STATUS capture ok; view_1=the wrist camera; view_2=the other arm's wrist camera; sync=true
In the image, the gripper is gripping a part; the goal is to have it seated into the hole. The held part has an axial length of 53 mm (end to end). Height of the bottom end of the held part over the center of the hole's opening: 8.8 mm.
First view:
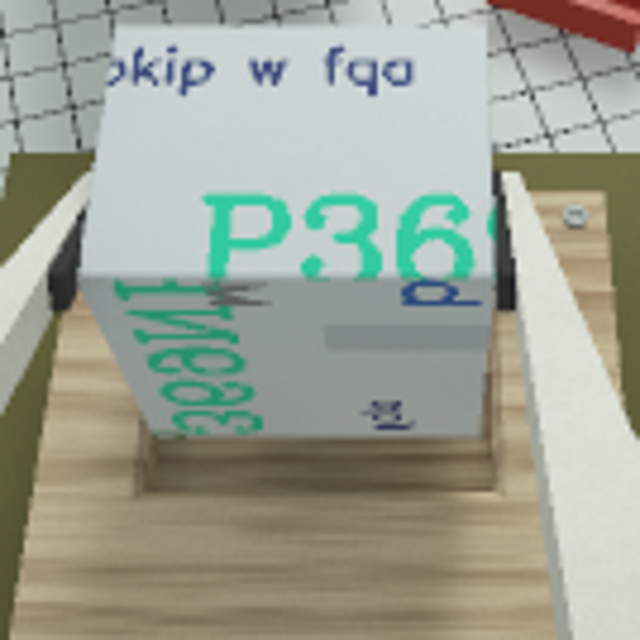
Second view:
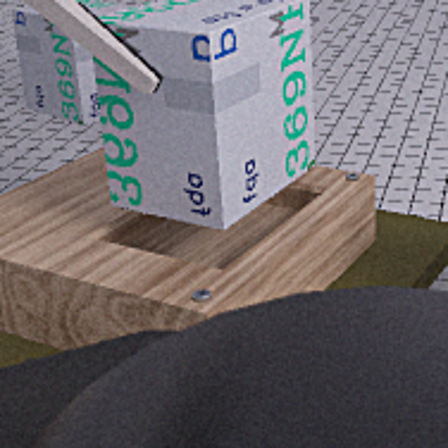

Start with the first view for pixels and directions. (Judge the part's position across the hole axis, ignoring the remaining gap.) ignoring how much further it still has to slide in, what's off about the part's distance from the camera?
it's too far

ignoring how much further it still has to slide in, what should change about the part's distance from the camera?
make it closer

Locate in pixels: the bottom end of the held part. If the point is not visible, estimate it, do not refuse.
(321, 323)

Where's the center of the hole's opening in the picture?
(323, 359)

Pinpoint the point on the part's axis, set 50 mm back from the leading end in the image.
(295, 156)

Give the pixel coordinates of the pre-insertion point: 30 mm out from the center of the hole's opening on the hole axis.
(310, 276)

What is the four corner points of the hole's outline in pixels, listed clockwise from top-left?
(170, 243), (487, 243), (494, 489), (141, 489)

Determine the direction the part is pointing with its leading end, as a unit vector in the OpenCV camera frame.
[0.00, 0.54, 0.84]

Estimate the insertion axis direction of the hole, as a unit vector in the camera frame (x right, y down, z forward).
[0.00, 0.54, 0.84]

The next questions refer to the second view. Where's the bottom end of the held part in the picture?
(219, 185)

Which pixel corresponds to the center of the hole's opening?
(214, 210)

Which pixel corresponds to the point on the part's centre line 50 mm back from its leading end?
(205, 18)

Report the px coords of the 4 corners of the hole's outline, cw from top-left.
(94, 235), (209, 167), (322, 189), (221, 265)

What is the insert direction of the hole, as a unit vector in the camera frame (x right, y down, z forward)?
[0.01, 0.94, 0.35]

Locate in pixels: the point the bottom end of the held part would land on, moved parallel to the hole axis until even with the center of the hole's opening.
(221, 212)

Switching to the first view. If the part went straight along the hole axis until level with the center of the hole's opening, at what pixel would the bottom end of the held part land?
(324, 346)

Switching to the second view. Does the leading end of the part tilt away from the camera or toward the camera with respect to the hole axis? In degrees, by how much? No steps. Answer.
0°
